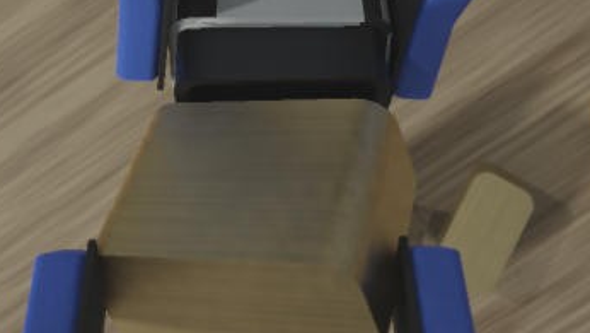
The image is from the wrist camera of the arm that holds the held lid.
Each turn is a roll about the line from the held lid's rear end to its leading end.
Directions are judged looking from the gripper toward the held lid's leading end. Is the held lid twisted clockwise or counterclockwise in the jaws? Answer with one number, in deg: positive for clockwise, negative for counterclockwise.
-17.7
